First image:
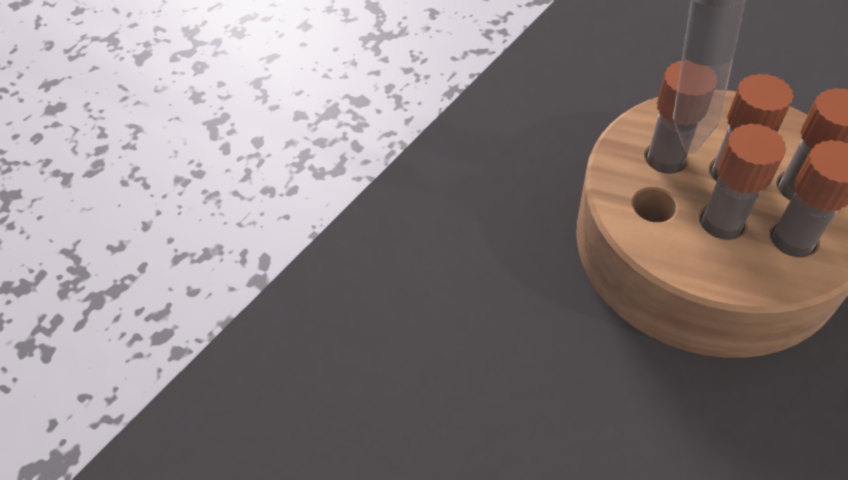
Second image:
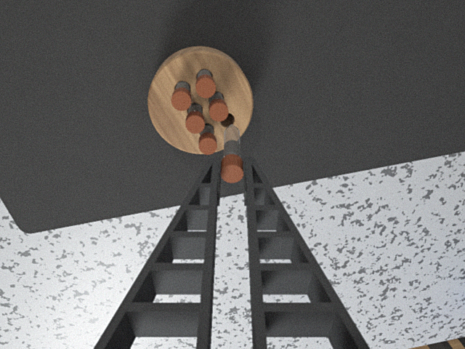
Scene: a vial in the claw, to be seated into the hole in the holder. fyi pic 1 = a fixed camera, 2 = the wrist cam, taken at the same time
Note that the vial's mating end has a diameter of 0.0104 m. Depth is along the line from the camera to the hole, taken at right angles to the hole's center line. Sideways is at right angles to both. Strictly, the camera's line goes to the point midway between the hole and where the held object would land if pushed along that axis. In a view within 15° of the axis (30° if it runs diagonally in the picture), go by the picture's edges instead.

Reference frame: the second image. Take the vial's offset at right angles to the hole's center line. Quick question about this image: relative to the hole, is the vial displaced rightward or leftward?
It's displaced rightward.
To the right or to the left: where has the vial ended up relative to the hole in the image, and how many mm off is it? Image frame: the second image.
To the right, 2.2 mm
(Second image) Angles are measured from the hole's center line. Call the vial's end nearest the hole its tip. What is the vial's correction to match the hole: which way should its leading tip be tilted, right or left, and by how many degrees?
Left, 8 degrees
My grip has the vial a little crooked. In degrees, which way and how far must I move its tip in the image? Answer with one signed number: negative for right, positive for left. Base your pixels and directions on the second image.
8°
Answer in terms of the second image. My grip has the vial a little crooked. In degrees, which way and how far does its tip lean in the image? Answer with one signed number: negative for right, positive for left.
-8°
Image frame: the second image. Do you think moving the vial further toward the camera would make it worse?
Yes
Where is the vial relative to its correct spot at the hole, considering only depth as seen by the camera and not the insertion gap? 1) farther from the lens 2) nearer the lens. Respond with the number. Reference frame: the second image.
2
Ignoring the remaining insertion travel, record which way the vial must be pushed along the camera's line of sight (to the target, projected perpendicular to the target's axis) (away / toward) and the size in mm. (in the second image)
Away, 4.7 mm
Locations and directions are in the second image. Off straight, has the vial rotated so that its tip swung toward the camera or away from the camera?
Toward the camera
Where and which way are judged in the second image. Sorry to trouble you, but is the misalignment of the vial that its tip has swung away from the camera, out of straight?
No
